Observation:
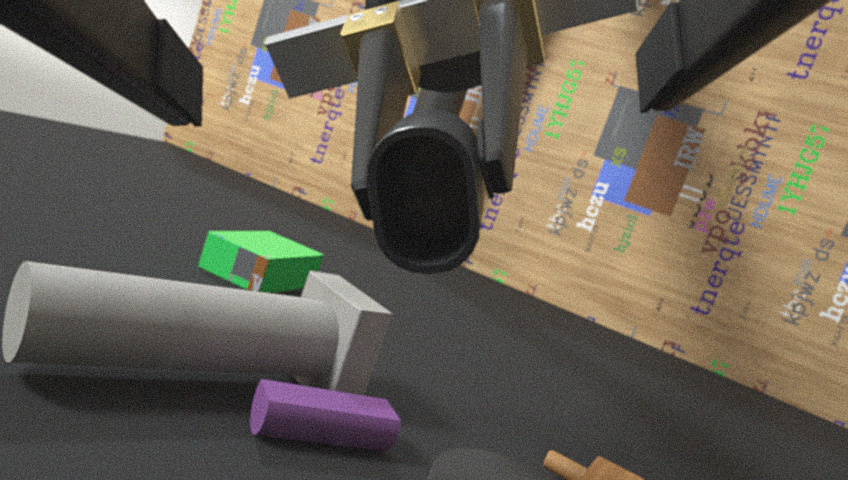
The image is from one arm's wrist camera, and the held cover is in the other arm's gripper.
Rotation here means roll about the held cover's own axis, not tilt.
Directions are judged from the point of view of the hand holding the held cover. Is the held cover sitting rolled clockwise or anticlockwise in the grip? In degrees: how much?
8.4° anticlockwise
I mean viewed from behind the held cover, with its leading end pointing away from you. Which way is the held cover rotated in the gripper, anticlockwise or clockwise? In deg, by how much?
8.4° anticlockwise
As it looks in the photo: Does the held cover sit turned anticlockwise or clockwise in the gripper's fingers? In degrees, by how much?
8.4° clockwise
